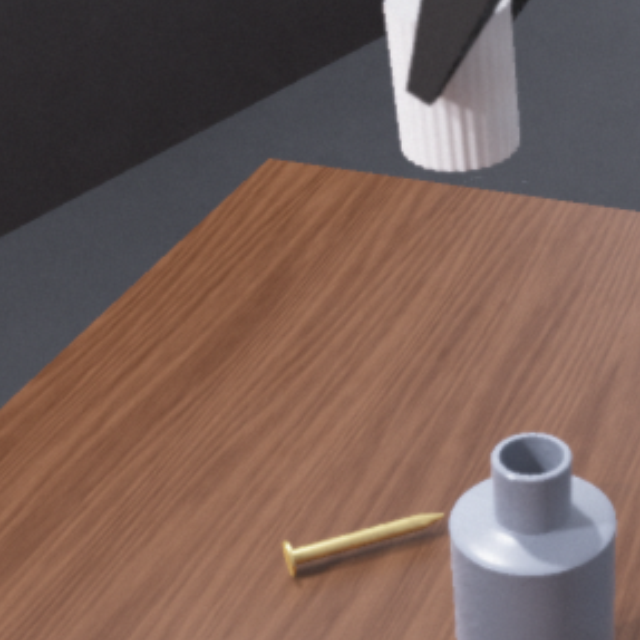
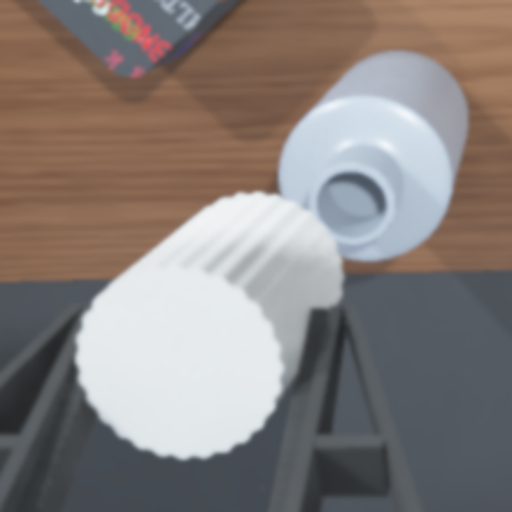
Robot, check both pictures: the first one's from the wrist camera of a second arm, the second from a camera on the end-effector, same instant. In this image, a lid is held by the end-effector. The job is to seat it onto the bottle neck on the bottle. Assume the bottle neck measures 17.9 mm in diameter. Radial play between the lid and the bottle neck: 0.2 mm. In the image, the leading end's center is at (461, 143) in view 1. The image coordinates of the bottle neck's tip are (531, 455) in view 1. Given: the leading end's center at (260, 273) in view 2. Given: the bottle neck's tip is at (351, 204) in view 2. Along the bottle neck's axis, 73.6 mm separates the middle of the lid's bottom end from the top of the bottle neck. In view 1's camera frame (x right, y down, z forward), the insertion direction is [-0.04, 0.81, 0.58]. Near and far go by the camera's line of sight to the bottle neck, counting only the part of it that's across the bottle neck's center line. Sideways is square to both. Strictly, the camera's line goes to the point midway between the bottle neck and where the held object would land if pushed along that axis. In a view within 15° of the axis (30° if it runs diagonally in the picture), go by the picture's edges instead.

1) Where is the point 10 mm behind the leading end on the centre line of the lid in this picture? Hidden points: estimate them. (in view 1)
(456, 96)
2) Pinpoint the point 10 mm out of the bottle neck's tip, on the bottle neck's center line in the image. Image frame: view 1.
(530, 419)
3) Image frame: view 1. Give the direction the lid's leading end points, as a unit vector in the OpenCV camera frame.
[0.00, 0.79, 0.62]
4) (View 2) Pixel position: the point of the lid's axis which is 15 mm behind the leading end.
(223, 314)
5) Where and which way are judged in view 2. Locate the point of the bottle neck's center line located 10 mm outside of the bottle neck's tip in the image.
(343, 219)
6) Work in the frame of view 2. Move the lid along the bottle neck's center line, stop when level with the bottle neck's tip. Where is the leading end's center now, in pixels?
(349, 143)
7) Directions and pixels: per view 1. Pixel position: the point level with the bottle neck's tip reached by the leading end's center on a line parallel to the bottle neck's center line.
(476, 444)
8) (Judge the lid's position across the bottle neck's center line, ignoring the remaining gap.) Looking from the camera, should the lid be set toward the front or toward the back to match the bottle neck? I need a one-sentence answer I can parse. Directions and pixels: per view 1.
It should be set toward the front.
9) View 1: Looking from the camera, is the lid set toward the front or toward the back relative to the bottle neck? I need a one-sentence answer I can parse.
It is set toward the back.
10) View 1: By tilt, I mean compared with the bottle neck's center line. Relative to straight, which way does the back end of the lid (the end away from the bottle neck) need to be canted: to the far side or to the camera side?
Far side
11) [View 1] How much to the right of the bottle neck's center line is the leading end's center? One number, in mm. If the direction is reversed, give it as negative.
-12.2
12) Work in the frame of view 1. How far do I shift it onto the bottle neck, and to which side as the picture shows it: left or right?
12.2 mm to the right
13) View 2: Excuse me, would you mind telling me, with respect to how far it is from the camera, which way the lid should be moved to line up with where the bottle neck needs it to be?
Farther from the camera
